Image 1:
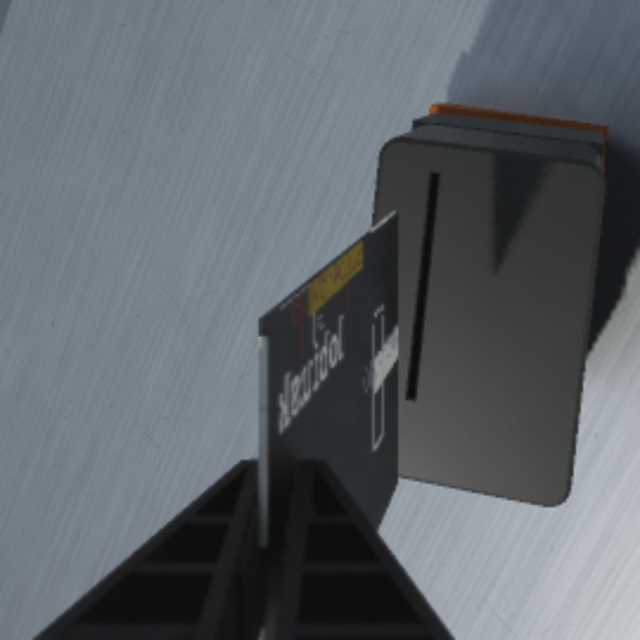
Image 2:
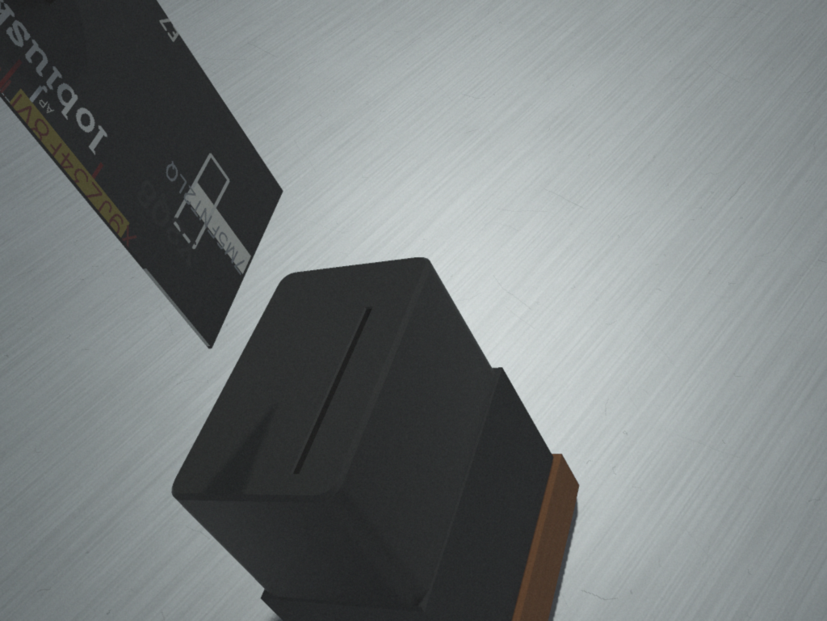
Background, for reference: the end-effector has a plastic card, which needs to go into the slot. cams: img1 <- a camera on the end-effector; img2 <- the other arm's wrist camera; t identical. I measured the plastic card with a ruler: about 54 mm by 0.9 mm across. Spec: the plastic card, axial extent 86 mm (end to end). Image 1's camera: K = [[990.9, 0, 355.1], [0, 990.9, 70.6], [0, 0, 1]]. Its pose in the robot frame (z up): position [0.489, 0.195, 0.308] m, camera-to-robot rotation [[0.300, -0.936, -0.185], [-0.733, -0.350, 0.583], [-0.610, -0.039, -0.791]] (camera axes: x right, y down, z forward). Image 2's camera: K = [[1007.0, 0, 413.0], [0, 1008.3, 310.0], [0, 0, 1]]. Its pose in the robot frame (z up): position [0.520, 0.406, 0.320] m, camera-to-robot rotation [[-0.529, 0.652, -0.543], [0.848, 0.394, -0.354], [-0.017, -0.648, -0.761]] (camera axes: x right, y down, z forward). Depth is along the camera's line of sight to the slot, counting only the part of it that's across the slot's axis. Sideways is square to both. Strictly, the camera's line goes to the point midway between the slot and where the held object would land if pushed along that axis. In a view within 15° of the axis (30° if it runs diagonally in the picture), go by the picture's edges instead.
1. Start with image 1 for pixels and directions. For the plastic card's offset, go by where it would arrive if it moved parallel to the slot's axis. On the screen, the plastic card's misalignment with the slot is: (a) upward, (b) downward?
(b) downward
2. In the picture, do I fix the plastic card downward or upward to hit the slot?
Fix it upward in the picture.
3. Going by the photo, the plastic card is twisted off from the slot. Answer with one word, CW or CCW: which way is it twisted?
CCW
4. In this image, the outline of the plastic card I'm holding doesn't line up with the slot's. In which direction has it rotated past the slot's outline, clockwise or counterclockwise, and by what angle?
Counterclockwise, 6°.
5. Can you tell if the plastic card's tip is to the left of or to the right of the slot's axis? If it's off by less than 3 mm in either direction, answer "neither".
neither
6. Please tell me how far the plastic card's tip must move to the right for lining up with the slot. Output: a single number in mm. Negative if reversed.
-1.2
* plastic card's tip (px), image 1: (396, 346)
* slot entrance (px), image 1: (422, 286)
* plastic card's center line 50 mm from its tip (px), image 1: (336, 439)
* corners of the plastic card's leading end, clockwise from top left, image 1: (394, 217), (398, 217), (398, 474), (394, 474)
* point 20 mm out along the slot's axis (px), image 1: (409, 306)
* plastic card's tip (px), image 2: (249, 264)
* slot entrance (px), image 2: (334, 384)
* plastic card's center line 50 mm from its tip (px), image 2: (124, 94)
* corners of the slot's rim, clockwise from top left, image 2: (365, 309), (370, 308), (298, 471), (292, 471)
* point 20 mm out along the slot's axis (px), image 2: (296, 333)
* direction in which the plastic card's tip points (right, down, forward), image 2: [0.42, 0.68, 0.60]
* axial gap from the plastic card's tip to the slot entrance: 42.1 mm
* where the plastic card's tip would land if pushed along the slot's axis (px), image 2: (332, 378)
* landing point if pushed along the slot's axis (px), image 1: (427, 297)
